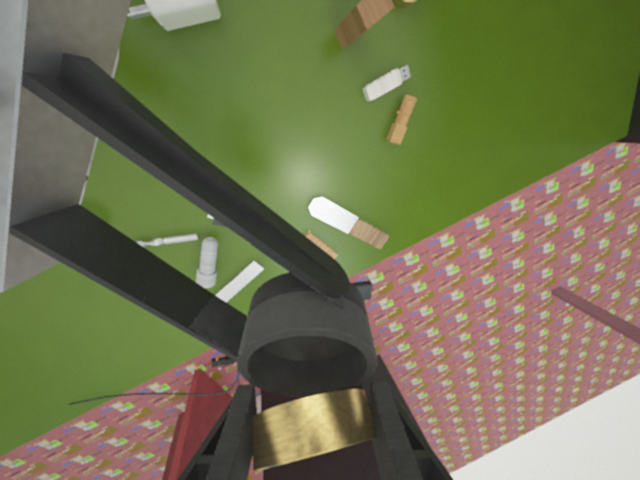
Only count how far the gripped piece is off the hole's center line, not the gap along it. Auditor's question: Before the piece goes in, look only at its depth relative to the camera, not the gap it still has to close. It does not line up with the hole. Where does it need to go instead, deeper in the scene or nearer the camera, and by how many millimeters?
Nearer the camera, 13.7 mm

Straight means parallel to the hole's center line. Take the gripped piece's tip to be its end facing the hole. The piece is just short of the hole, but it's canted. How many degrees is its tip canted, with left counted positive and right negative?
+11°

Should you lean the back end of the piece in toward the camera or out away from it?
toward

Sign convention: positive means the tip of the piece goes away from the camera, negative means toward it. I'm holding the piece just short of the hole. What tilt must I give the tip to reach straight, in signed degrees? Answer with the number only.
12

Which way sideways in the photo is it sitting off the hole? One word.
right

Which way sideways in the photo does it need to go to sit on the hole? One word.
left
